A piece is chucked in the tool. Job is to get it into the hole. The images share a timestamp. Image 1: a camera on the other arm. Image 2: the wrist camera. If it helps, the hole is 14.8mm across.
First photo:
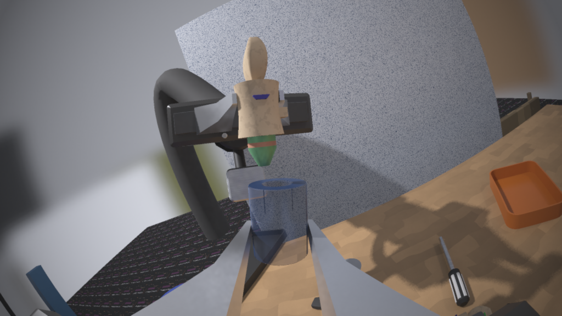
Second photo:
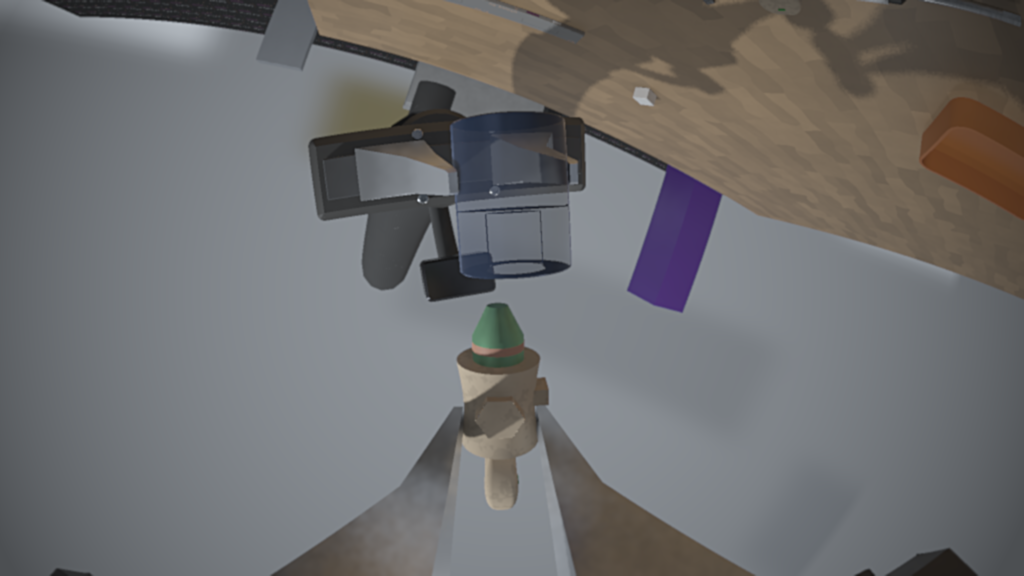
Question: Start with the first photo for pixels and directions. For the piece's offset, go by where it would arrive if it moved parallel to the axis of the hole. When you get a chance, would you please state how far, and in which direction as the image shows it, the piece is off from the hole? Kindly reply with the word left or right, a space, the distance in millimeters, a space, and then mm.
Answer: left 6.1 mm
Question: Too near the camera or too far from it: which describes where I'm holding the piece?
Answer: Too far from it.
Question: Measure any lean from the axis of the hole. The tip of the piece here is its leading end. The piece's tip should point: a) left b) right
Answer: a
